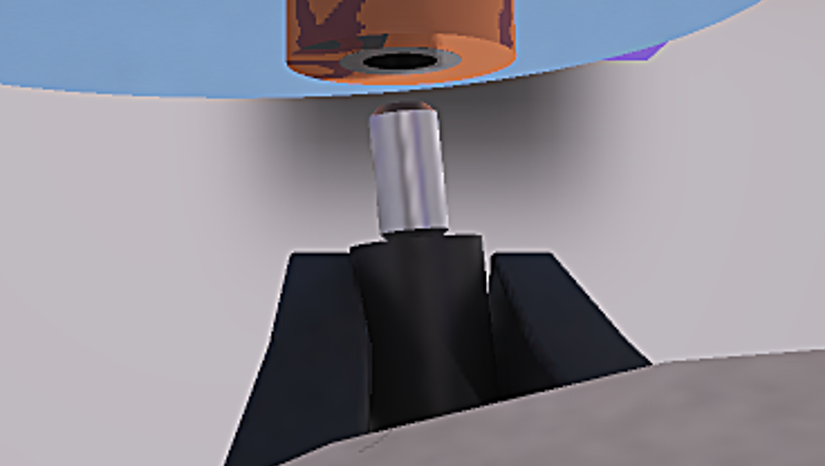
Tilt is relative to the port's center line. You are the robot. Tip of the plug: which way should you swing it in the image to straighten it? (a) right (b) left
a
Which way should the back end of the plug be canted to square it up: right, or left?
It should be canted left.
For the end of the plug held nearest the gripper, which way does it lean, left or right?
right
